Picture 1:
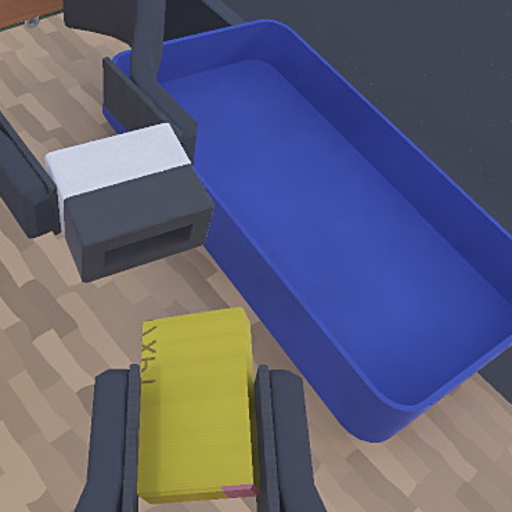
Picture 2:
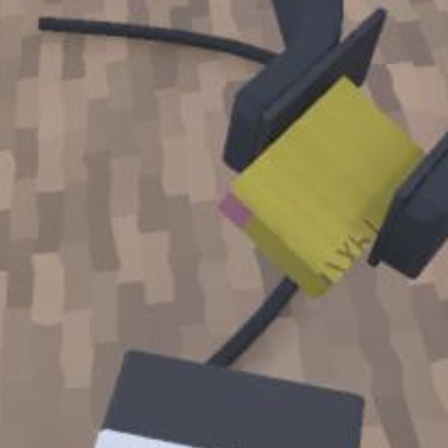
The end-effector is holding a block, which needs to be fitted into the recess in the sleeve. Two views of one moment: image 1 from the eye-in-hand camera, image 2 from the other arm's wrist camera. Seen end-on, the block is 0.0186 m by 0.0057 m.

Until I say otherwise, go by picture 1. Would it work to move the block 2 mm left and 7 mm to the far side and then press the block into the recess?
No. Tilt the block's tail end 22.7 degrees right and 9.1 degrees to the far side, pivoting on its tip. Twist it 24.1 degrees clockwise, as seen from its tail end. Then make that move, and push it straight in.

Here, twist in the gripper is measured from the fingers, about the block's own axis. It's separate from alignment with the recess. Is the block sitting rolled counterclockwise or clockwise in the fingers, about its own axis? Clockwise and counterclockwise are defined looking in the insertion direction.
Counterclockwise
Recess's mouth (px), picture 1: (148, 245)
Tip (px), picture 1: (196, 319)
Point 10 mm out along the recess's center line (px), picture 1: (167, 286)
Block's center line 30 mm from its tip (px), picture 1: (198, 496)
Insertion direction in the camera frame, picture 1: [-0.40, -0.76, 0.51]
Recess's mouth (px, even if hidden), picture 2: (238, 408)
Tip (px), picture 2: (271, 245)
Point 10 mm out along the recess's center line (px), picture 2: (252, 346)
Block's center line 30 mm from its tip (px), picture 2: (382, 128)
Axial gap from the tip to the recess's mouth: 21 mm
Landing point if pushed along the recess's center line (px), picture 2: (244, 372)
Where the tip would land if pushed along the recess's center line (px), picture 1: (151, 226)

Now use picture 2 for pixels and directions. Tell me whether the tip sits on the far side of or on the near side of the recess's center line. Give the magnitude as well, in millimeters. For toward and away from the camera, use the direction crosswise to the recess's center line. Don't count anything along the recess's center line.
Near side, 7 mm

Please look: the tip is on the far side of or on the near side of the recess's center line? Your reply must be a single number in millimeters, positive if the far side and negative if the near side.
-7
